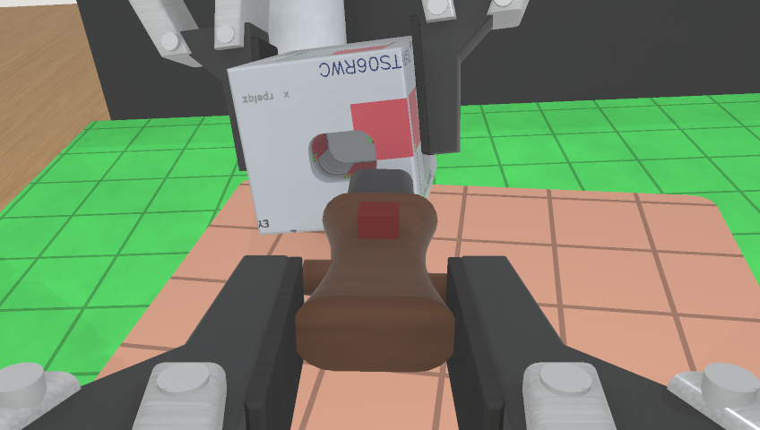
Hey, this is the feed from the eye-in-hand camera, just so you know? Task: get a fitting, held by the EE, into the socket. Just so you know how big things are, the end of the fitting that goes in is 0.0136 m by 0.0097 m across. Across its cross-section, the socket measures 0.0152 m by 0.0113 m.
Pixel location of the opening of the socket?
(342, 157)

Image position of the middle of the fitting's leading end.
(381, 189)

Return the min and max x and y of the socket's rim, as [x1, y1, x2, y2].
[308, 130, 376, 182]

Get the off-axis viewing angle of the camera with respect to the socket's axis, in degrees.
18.2°

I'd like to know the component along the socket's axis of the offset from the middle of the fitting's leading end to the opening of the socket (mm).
3.0 mm

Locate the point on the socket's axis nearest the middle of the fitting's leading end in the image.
(339, 160)

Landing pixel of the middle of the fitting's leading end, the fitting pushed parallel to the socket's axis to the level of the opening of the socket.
(383, 185)

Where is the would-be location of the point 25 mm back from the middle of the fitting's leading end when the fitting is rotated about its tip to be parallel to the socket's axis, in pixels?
(360, 228)

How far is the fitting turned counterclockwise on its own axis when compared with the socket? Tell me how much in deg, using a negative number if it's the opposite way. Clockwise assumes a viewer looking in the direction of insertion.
-7.9

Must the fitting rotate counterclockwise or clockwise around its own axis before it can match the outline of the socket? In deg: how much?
Counterclockwise, 7.9°

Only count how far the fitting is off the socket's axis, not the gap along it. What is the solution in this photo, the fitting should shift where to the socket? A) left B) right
A

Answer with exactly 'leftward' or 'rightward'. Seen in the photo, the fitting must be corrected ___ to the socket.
leftward

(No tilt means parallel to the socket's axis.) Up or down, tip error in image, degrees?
Up 1.9°

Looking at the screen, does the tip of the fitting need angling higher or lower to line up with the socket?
Lower

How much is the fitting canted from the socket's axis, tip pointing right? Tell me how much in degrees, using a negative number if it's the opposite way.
-7.8

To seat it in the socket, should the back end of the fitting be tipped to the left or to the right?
left

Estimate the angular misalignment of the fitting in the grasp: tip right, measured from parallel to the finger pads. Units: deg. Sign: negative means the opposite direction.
+1.3

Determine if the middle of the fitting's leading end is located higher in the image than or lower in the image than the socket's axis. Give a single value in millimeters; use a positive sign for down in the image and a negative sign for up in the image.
+6.2

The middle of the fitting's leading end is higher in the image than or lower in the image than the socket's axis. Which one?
Lower
